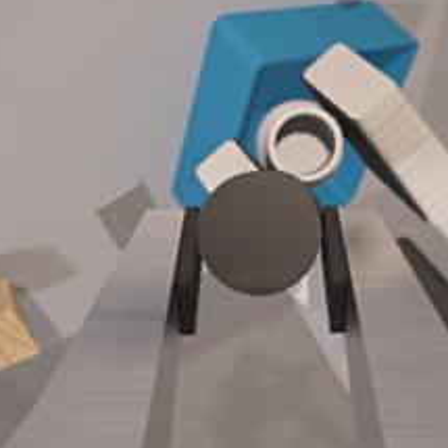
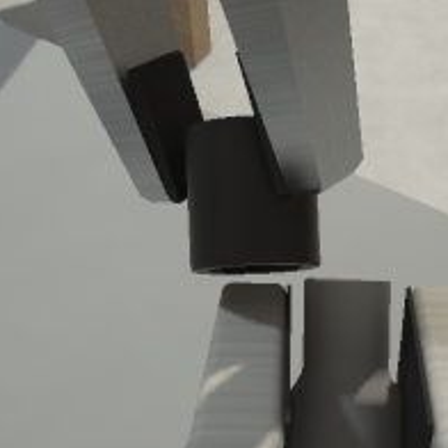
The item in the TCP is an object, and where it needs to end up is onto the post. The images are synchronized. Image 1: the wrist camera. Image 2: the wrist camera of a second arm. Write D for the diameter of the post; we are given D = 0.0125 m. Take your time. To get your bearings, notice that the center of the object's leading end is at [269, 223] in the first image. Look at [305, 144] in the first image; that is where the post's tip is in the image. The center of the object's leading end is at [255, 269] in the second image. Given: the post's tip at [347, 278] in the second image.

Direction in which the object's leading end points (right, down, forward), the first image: [0.07, -0.10, 0.99]
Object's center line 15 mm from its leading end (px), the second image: [251, 162]
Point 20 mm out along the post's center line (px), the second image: [350, 141]
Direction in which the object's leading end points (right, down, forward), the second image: [0.05, 1.00, -0.06]
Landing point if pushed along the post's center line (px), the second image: [255, 276]
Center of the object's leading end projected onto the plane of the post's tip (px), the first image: [269, 223]
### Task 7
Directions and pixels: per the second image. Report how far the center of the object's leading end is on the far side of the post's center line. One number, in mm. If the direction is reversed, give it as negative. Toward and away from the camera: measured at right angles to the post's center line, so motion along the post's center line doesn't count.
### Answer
-6.3
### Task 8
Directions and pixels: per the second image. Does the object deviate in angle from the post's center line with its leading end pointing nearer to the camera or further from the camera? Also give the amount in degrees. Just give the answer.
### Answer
Nearer, 4°
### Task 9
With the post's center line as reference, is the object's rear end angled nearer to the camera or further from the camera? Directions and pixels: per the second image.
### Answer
Further
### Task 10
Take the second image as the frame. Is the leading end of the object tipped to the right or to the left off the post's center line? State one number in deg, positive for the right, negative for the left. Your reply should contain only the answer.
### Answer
4
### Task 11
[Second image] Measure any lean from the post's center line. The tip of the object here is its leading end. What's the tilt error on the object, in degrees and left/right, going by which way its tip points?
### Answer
4° right
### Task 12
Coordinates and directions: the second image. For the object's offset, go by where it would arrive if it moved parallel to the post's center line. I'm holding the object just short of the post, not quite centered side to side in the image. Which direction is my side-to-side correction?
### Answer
Rightward.
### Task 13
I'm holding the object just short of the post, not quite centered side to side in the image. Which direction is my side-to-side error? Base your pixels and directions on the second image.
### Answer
Leftward.
